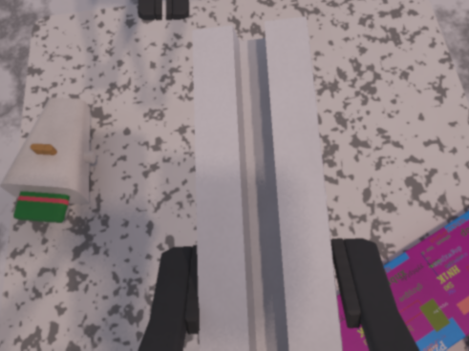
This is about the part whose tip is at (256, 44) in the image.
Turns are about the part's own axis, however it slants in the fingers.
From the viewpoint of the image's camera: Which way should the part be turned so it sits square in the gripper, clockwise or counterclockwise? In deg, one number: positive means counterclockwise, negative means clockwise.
-7
